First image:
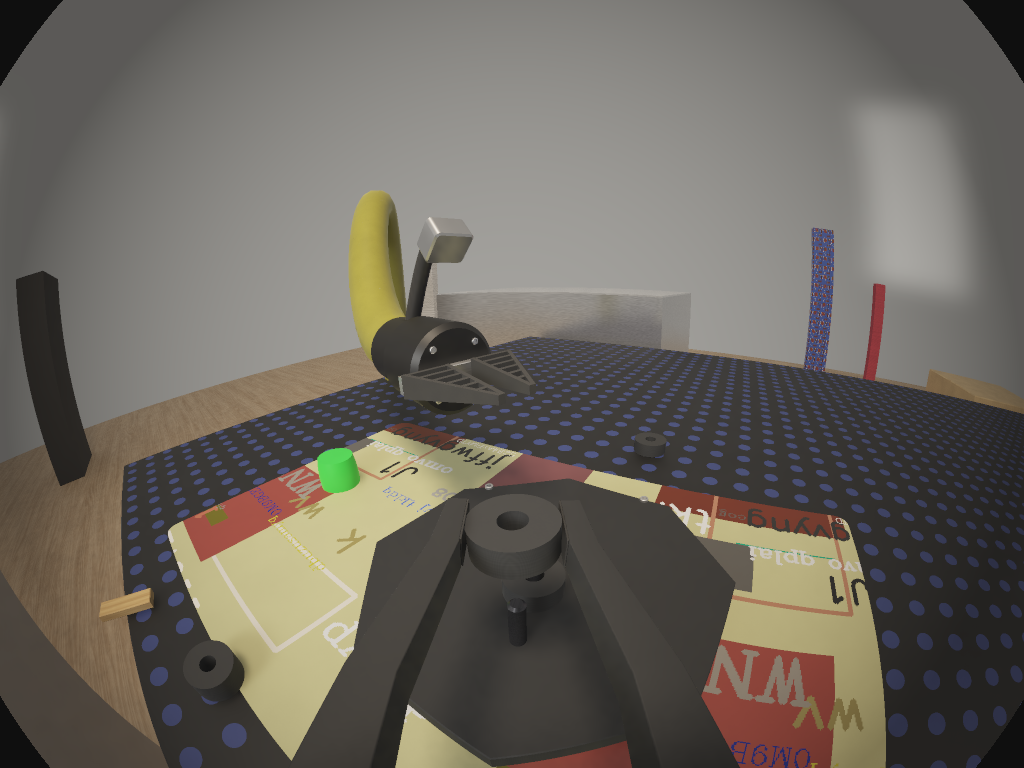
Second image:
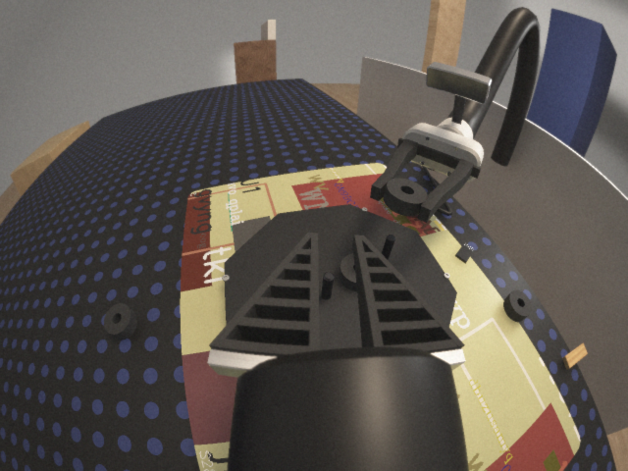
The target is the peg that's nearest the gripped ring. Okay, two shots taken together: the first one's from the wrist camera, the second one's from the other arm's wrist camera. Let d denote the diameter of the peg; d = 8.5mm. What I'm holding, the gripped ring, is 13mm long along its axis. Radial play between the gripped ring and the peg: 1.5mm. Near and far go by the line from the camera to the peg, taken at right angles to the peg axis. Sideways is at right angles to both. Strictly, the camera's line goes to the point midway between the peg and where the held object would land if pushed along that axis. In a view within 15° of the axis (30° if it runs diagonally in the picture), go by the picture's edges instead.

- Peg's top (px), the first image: [516, 603]
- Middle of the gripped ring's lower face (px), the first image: [514, 547]
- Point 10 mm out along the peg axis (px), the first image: [516, 588]
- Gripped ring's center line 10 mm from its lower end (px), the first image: [513, 527]
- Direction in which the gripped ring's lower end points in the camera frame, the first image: [0.06, 0.95, 0.29]
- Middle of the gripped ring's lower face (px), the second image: [403, 202]
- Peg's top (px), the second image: [391, 236]
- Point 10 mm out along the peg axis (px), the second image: [394, 228]
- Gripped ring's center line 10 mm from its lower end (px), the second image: [406, 193]
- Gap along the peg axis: 36 mm
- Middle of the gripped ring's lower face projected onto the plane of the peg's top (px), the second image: [392, 234]
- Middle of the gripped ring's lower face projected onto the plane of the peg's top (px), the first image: [517, 609]

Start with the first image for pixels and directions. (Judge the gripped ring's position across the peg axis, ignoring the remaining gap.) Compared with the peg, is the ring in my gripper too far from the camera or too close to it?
It's too close to the camera.

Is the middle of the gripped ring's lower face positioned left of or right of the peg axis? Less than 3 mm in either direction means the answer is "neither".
neither

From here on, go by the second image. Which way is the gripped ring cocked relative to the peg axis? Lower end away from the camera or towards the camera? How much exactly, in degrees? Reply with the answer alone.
0°
